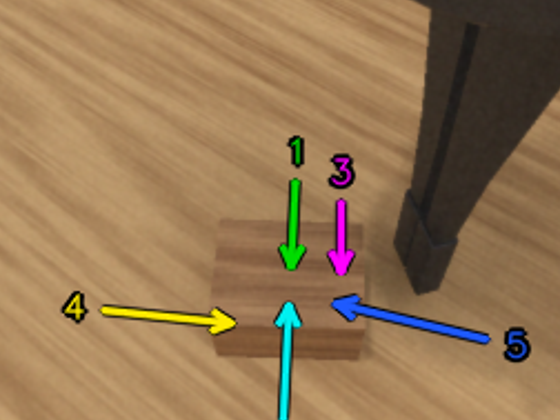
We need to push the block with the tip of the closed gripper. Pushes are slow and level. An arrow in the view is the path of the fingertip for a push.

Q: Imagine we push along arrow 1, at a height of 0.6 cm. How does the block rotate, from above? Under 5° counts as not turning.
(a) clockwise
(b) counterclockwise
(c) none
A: c
